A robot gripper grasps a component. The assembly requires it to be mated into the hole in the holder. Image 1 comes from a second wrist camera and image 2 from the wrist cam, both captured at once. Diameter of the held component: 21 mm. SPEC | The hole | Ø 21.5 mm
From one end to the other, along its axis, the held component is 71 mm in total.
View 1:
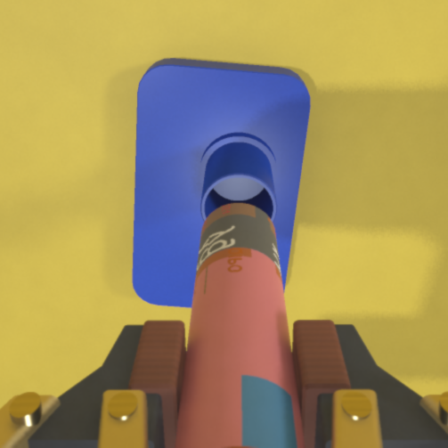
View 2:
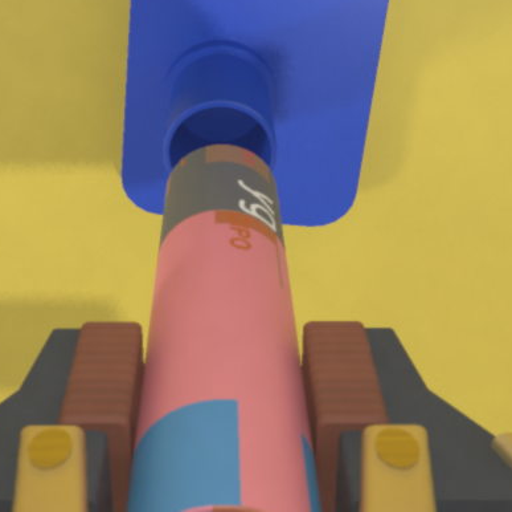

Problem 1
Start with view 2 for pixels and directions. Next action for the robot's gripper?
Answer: It's lined up and straight, so push it straight in.
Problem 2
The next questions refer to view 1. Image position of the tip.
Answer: x=238, y=235
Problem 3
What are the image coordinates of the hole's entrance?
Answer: x=238, y=208
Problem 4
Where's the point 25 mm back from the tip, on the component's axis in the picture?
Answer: x=238, y=295
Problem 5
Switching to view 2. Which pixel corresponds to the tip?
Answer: x=221, y=193
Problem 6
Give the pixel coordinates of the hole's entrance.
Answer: x=220, y=153
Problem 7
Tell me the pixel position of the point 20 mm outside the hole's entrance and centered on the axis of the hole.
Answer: x=220, y=208
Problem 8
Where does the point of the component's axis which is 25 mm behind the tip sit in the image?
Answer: x=222, y=281
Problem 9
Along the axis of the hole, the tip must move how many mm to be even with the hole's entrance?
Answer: 14.9 mm
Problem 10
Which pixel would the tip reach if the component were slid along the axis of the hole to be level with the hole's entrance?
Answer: x=221, y=153
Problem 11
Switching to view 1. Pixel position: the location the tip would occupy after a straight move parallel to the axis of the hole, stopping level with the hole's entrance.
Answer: x=238, y=208
